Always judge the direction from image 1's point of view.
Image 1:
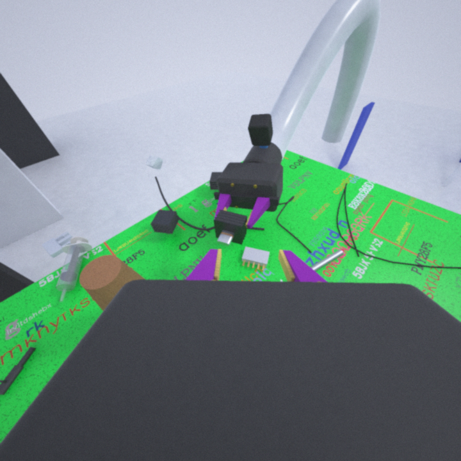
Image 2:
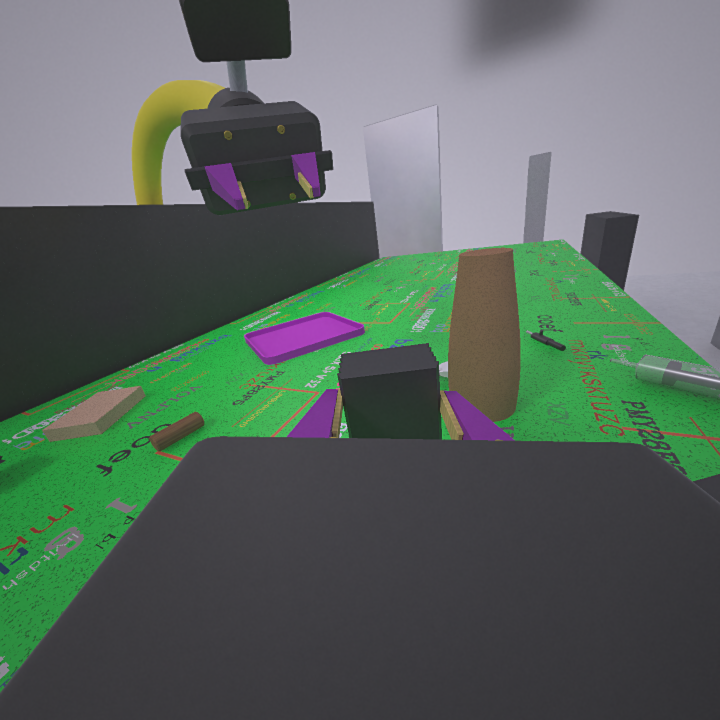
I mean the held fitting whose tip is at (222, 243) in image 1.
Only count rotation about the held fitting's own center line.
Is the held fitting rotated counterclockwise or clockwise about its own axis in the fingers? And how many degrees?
Clockwise, 8 degrees
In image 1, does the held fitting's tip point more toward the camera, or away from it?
Toward
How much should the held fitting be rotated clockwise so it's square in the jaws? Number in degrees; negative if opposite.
-8
